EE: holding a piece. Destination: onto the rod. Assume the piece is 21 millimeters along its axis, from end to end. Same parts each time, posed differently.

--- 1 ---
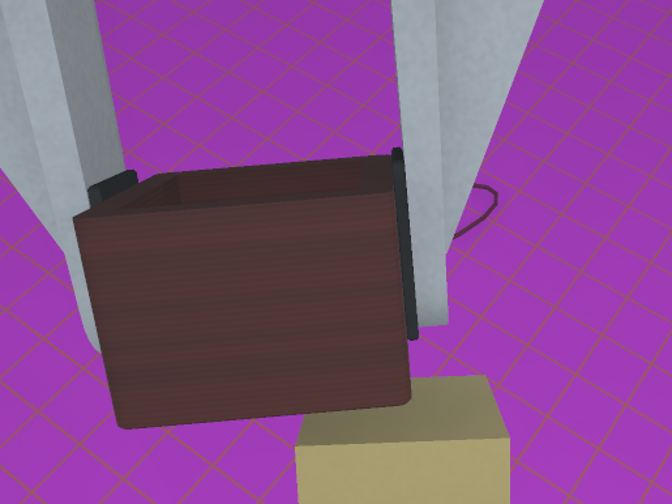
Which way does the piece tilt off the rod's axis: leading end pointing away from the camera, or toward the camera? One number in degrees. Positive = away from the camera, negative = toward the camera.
5
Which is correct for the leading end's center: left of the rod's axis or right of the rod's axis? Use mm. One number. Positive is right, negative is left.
-13.2
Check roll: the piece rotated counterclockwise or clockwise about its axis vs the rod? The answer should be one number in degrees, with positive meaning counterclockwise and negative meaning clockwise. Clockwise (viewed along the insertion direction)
0
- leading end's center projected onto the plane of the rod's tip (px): [285, 410]

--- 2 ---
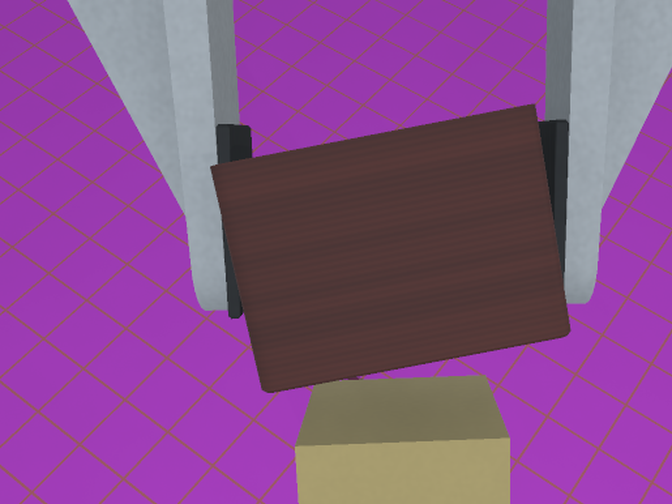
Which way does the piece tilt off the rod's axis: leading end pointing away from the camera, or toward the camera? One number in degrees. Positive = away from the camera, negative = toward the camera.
-2
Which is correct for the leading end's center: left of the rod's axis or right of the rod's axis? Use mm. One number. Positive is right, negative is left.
1.6
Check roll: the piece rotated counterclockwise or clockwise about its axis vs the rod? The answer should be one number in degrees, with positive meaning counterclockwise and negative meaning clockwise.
0
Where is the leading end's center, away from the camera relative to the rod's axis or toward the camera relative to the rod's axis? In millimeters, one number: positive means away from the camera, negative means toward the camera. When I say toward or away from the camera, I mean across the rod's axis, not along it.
-3.9
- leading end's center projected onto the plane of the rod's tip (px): [416, 417]

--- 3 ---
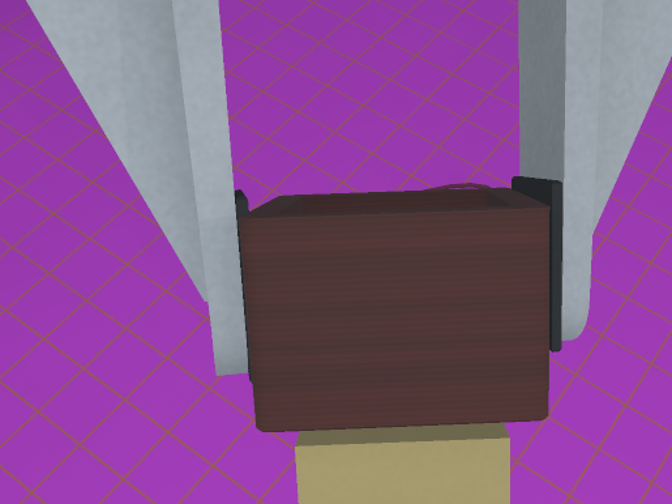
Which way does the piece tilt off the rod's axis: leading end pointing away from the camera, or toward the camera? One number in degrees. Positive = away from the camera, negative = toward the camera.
0
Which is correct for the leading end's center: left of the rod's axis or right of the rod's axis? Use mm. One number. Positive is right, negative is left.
0.1
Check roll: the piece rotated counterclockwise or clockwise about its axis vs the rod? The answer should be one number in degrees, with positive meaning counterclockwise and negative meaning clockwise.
0
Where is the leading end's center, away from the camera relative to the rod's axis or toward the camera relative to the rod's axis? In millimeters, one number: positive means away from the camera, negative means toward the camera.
0.0
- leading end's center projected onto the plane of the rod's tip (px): [402, 406]

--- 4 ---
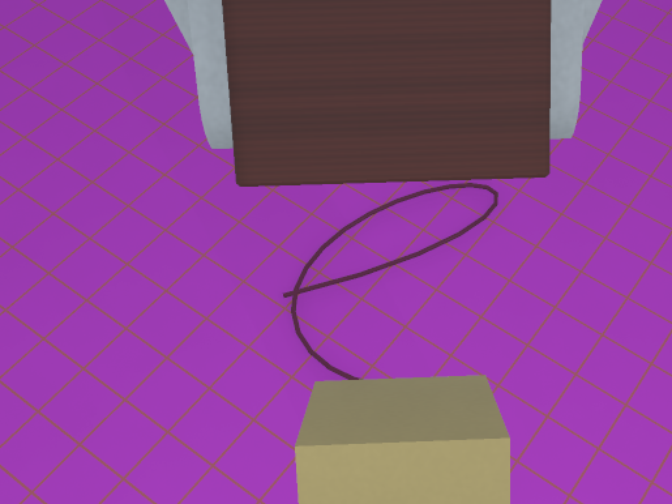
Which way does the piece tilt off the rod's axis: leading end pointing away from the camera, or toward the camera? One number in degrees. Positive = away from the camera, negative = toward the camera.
0
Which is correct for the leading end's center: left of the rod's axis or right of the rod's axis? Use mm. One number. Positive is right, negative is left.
0.0
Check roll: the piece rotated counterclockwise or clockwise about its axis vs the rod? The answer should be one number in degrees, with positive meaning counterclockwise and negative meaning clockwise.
0
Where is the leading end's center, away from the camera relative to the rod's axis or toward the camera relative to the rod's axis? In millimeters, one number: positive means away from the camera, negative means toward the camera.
0.0
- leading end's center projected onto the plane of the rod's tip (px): [401, 406]

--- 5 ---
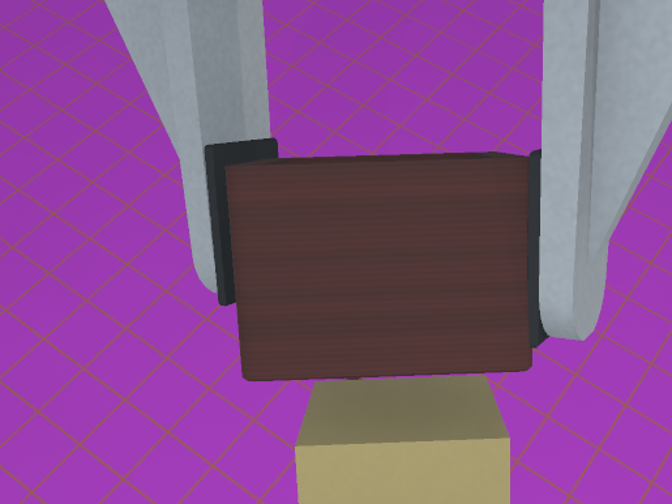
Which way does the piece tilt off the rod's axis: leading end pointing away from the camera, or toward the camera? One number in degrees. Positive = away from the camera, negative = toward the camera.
0
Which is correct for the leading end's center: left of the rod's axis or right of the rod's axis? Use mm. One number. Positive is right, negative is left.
-1.2
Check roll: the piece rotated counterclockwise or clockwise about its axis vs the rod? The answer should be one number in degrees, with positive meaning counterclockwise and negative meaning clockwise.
0
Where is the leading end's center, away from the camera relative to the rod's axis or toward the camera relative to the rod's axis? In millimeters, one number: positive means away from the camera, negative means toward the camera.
1.9
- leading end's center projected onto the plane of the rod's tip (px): [390, 401]

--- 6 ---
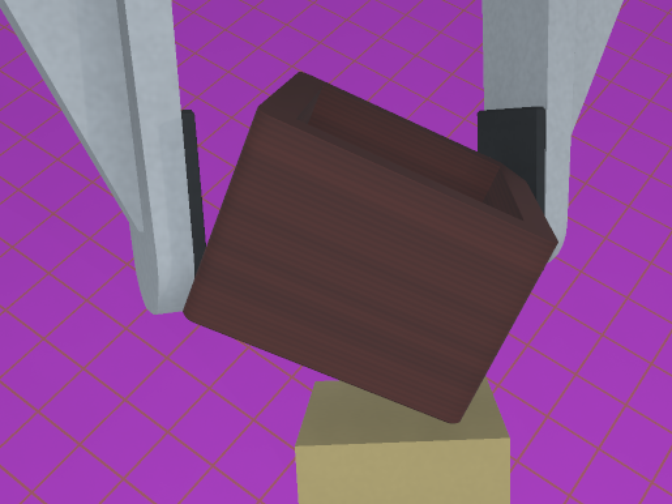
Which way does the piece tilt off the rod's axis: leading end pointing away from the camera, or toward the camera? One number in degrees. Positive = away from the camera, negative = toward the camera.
12
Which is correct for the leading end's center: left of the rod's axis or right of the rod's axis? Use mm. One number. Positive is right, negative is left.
-6.8
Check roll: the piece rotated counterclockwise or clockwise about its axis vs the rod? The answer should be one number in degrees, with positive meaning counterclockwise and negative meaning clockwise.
1
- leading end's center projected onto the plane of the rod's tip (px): [341, 409]

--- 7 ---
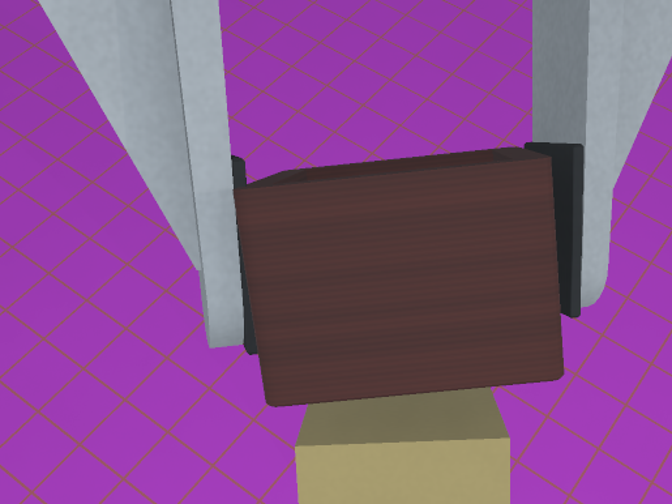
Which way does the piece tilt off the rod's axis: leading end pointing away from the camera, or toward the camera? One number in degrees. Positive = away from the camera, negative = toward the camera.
1
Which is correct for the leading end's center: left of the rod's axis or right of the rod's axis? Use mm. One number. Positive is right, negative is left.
1.8
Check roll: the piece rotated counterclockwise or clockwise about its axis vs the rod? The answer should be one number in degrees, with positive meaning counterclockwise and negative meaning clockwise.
-2
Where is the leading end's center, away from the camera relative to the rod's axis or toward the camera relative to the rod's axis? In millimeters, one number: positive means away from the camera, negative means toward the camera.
-1.1
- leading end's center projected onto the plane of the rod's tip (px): [417, 408]
